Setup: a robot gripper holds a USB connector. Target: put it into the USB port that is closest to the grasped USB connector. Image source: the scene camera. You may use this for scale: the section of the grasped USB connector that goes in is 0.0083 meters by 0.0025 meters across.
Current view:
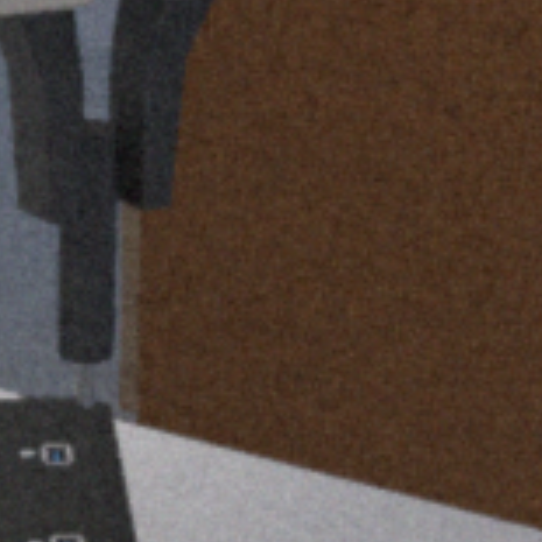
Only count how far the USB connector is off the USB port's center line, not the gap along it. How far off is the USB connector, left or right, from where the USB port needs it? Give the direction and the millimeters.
4.1 mm right
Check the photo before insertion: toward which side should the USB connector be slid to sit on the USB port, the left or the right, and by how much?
The left, 4.1 mm
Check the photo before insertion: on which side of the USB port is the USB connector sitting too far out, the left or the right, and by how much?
The right, 4.1 mm
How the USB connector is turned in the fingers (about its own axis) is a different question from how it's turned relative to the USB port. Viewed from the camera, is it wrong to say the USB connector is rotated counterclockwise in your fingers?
Yes
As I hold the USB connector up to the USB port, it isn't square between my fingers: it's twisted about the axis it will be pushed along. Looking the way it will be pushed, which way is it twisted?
Clockwise
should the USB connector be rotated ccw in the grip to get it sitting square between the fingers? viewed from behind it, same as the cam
yes
